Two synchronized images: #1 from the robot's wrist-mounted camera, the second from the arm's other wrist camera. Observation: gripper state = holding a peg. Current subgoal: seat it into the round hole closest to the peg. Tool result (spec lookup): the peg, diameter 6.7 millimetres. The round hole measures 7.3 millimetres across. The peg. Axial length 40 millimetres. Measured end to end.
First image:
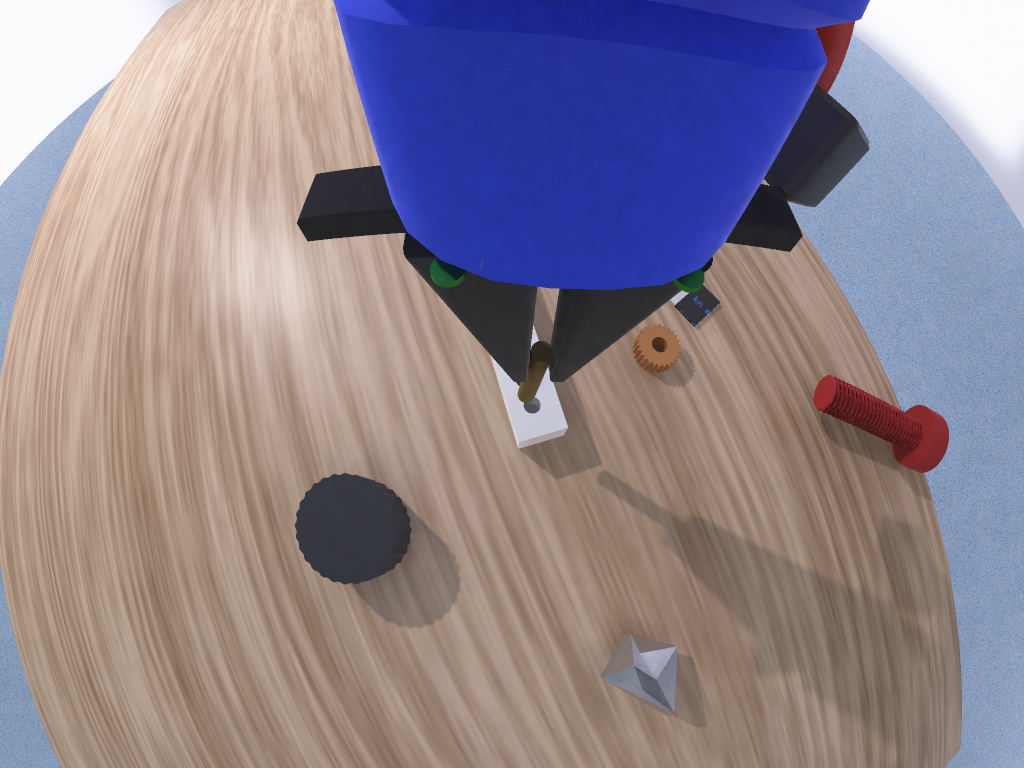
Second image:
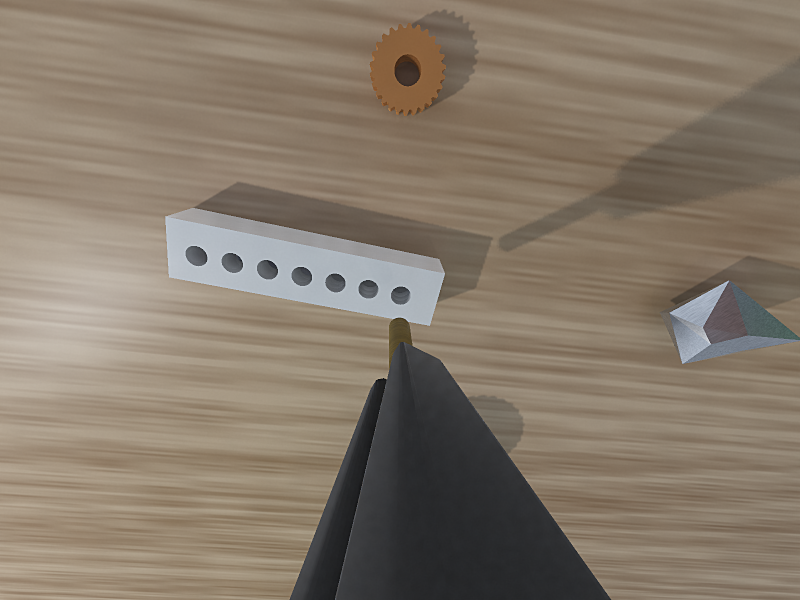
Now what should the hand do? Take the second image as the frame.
Swing the peg's rear end 5.3° away from the camera, pivoting on its leading end. Move the peg 0.9 mm right and 3.0 mm toward the camera. Then push it straight in.
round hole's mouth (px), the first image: [532, 405]
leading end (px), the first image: [526, 394]
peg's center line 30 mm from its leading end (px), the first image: [537, 363]
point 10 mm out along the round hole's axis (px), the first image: [533, 398]
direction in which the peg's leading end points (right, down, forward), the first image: [-0.09, 0.34, 0.94]
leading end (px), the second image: [399, 327]
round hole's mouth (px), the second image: [400, 295]
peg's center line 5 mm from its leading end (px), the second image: [399, 333]
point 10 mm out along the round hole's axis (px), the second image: [401, 307]
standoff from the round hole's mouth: 18.1 mm
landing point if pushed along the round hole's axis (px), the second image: [398, 303]
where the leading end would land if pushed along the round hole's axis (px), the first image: [524, 406]
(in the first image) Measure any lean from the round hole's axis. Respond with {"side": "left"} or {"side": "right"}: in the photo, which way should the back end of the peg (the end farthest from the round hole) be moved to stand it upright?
{"side": "left"}
